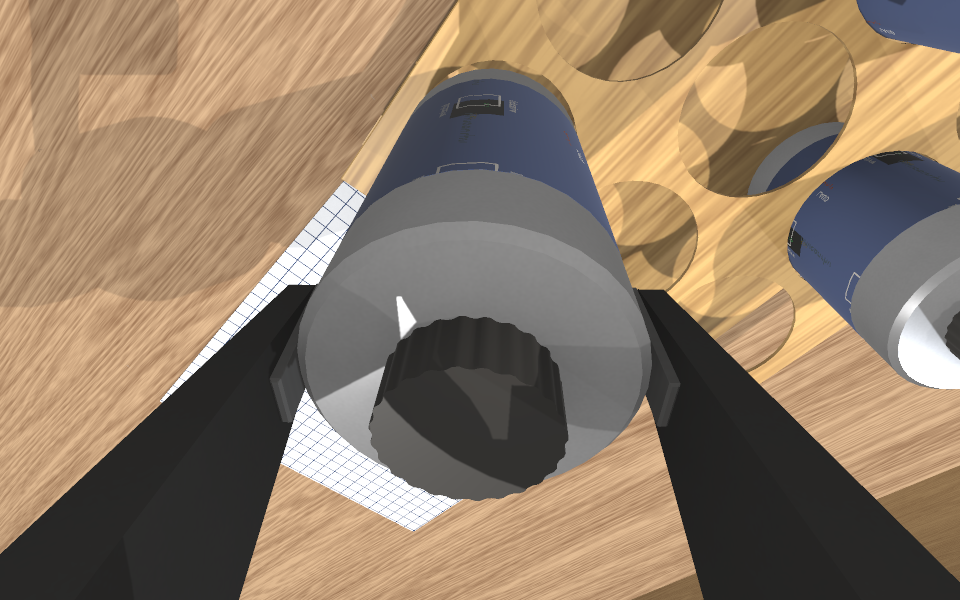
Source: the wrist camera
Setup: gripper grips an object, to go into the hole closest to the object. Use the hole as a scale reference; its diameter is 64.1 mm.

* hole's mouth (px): (494, 149)
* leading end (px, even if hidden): (489, 162)
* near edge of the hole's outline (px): (489, 60)
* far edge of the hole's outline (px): (498, 224)
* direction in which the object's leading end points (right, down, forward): [0.04, -0.57, 0.82]
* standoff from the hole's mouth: 19.3 mm
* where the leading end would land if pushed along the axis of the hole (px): (489, 145)
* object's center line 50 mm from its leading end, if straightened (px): (492, 223)
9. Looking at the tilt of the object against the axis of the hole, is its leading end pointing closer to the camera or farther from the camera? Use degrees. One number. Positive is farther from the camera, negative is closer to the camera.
-1
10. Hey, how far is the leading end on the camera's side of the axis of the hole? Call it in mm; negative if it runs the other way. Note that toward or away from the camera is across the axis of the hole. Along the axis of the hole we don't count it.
1.9
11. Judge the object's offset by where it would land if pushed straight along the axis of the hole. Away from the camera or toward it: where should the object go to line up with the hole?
Away from it
